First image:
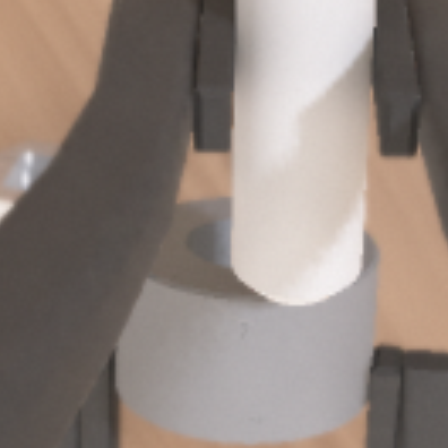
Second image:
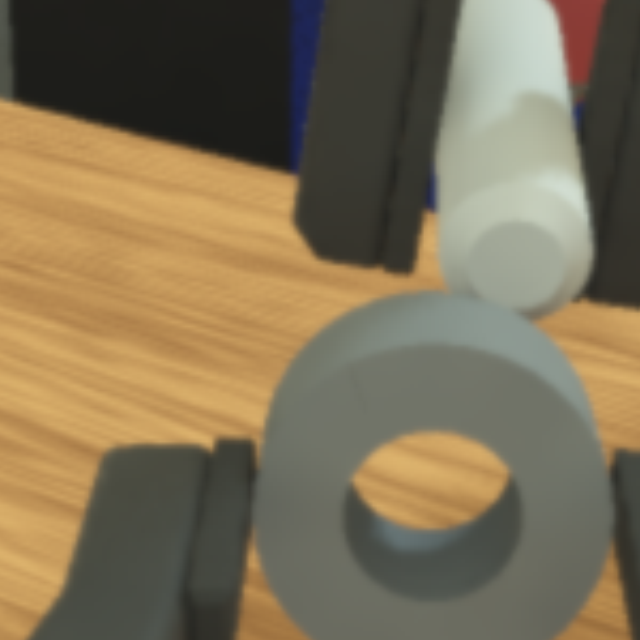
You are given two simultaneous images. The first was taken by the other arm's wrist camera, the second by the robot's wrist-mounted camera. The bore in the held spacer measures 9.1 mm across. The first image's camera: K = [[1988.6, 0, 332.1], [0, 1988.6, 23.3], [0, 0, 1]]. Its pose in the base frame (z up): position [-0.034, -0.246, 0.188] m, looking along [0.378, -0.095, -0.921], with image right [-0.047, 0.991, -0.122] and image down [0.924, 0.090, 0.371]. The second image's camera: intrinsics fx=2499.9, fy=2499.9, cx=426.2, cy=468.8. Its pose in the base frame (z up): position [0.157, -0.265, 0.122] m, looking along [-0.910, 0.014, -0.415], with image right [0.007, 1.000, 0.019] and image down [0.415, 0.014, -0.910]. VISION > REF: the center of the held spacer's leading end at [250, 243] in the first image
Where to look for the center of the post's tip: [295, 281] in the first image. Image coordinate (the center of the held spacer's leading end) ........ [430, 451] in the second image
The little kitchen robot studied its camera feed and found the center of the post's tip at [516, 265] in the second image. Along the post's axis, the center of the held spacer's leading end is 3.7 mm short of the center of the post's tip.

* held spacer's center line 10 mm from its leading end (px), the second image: [432, 513]
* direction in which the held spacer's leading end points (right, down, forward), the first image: [0.06, -0.96, -0.28]
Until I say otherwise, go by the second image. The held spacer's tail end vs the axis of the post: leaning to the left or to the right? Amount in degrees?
right, 1.0°
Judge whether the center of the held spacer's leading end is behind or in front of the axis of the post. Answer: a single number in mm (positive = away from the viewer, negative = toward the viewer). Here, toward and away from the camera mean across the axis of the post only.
9
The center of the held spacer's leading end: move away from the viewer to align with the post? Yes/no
no
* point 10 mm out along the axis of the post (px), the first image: [291, 405]
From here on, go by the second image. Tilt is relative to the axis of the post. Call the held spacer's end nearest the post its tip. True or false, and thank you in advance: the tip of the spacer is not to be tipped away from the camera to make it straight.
True
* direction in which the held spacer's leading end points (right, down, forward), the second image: [-0.01, -0.32, 0.95]
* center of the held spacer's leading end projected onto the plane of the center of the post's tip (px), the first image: [251, 198]
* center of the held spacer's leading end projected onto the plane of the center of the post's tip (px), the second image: [429, 419]
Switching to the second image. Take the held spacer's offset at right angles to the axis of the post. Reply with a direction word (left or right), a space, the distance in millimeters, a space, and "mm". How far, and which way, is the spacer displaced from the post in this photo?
left 5 mm
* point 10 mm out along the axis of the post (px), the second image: [523, 348]
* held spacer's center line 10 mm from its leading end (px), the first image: [244, 373]
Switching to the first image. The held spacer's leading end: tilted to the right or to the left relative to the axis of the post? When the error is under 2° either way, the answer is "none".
none
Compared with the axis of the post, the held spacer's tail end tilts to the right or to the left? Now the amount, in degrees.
left, 1.2°
